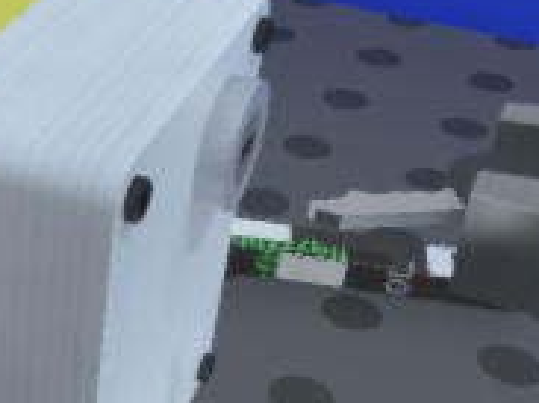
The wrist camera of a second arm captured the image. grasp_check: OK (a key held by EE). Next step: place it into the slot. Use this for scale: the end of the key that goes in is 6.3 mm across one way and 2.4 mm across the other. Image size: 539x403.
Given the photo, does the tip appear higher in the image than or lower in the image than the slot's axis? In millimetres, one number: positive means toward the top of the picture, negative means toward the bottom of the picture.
-6.9

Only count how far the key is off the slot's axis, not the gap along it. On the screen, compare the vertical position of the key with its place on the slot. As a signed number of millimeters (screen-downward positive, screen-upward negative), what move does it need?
-6.9 mm

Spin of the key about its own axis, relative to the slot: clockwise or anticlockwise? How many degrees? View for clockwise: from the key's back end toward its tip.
Unclear from this view: somewhere between 19° clockwise and 13° anticlockwise. A closer look or another angle would help.

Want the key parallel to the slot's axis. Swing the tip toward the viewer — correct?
No

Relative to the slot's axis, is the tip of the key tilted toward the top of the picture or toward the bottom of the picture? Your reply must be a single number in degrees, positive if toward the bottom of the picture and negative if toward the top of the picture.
17

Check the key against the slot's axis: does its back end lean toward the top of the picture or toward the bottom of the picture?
Up

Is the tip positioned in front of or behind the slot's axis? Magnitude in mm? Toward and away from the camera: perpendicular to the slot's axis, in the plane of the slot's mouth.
Hard to tell from this view: somewhere between 6.0 mm in front and 4.0 mm behind. I'd look again from closer, or from another side.
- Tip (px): (312, 211)
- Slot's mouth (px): (247, 147)
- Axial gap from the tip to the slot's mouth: 12.0 mm
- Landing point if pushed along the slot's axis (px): (230, 190)
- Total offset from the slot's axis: 7.6 mm
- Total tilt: 33°
